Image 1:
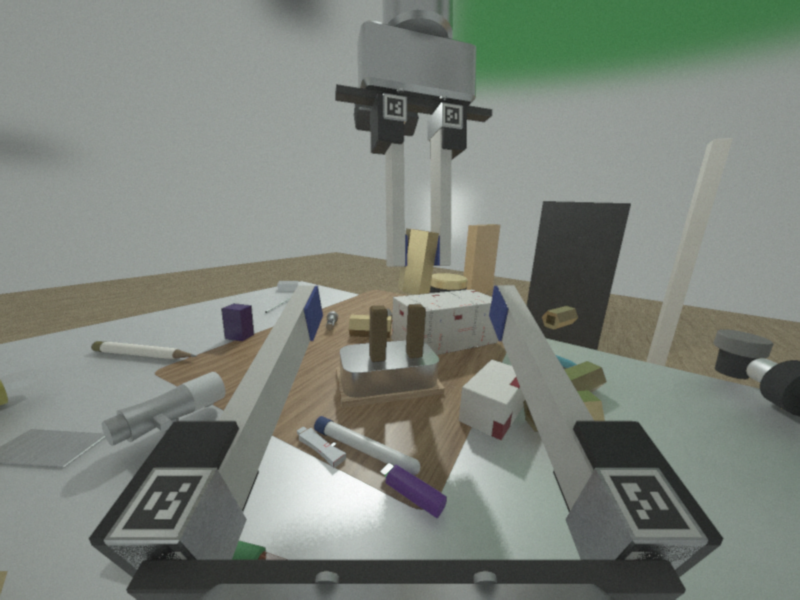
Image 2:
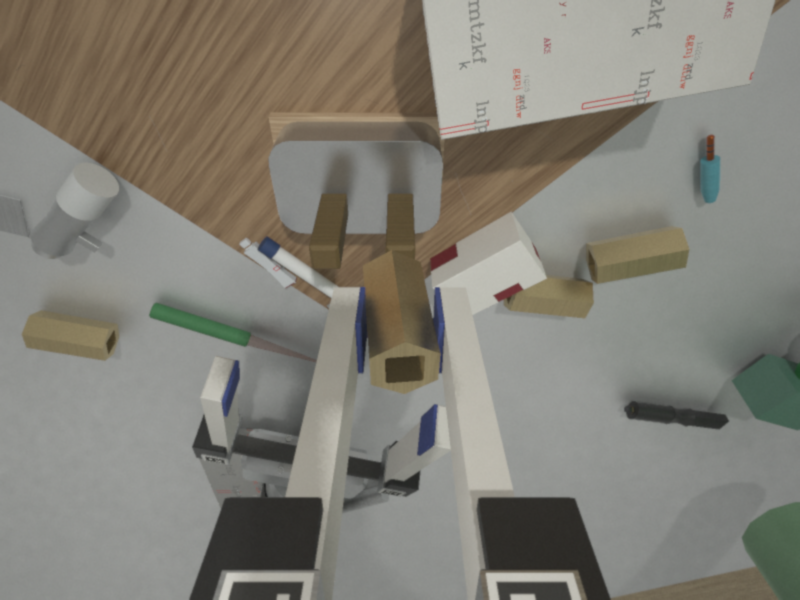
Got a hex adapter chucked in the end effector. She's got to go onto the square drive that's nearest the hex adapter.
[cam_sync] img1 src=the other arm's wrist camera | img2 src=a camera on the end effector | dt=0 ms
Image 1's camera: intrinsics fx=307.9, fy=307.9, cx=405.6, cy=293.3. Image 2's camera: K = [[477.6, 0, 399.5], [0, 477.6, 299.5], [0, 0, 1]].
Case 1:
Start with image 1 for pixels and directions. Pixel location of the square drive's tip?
x=416, y=305
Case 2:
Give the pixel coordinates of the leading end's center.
x=413, y=290
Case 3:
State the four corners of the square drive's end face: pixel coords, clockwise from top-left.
x=409, y=303, x=420, y=303, x=425, y=307, x=412, y=307
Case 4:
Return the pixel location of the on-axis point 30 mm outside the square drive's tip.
x=419, y=270
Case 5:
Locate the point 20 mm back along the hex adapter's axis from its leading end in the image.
x=416, y=267
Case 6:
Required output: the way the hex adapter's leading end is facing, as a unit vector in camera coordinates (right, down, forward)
[-0.14, 0.96, 0.23]
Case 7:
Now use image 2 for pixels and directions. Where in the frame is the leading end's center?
x=392, y=276
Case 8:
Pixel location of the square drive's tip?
x=400, y=259
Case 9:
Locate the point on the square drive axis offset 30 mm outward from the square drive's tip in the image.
x=400, y=307
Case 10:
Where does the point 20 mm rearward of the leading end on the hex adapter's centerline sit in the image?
x=396, y=309
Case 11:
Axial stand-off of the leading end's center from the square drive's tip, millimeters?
12.5 mm
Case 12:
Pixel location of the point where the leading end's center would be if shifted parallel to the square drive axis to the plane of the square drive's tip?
x=392, y=257
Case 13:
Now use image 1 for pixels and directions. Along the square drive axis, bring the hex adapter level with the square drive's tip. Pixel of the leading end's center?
x=412, y=305
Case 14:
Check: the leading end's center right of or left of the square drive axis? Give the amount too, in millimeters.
3.7 mm left
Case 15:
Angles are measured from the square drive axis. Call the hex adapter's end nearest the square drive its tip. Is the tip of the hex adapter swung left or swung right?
It's swung left.
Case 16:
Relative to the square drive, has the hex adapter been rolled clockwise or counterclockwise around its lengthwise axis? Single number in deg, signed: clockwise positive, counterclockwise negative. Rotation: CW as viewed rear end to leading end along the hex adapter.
0
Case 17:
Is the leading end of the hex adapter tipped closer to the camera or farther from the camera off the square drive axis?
closer
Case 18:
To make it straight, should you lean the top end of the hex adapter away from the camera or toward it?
toward
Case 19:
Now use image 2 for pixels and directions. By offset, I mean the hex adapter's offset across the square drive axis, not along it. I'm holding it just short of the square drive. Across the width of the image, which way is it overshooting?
To the left.
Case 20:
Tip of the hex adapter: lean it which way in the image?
Right
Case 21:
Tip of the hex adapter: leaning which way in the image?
Left
